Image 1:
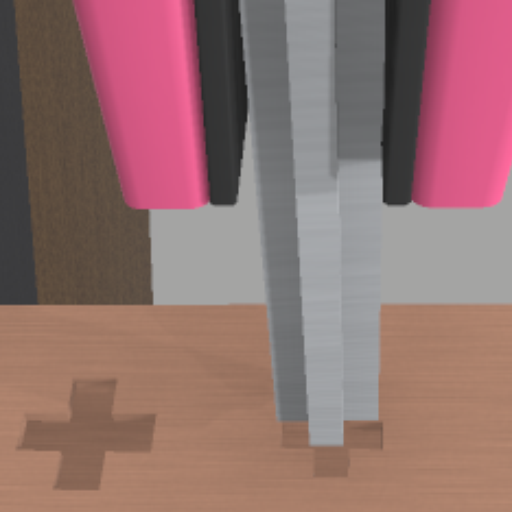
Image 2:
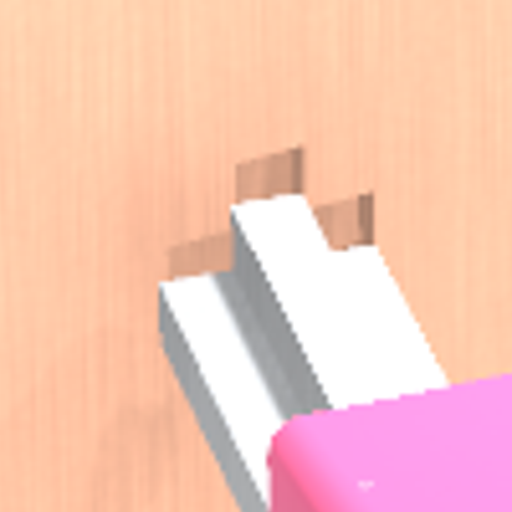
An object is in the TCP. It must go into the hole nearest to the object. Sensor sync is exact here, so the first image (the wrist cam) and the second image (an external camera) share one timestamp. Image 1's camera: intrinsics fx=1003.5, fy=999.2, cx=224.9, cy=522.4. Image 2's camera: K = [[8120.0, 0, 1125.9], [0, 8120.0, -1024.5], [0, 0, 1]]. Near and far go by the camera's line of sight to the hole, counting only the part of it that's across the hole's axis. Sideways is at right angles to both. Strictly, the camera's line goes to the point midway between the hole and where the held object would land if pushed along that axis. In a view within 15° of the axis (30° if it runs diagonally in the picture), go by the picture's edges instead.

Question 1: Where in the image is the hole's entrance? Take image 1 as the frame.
[331, 434]
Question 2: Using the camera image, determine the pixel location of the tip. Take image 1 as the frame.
[327, 413]
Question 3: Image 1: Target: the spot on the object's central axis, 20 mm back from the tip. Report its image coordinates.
[322, 282]
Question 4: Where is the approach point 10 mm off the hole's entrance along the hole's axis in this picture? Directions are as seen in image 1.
[332, 386]
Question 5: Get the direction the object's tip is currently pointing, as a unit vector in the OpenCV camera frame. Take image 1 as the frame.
[0.10, 0.64, 0.76]
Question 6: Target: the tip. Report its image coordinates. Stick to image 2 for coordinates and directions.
[264, 287]
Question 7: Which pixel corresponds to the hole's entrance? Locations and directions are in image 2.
[271, 252]
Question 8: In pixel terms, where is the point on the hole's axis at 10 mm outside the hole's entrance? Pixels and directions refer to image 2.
[347, 335]
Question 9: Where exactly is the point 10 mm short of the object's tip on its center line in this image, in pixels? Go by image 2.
[312, 383]
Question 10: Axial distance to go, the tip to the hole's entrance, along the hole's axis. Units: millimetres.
2.4 mm
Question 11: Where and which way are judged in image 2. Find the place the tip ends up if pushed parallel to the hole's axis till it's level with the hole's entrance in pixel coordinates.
[246, 268]
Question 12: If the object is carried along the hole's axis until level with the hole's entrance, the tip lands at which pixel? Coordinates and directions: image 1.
[327, 424]
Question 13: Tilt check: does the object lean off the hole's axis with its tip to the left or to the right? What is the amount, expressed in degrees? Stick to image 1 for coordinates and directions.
Right, 1.6 degrees
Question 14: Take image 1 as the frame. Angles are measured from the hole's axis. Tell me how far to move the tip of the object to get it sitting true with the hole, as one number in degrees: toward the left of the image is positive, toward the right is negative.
1.6°
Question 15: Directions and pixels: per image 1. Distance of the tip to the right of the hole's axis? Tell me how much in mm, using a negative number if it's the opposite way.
-0.5
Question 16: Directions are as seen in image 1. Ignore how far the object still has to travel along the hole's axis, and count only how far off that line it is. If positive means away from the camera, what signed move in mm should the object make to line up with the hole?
-1.6 mm
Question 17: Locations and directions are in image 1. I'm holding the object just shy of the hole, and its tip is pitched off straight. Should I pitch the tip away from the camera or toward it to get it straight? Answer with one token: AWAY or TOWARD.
AWAY
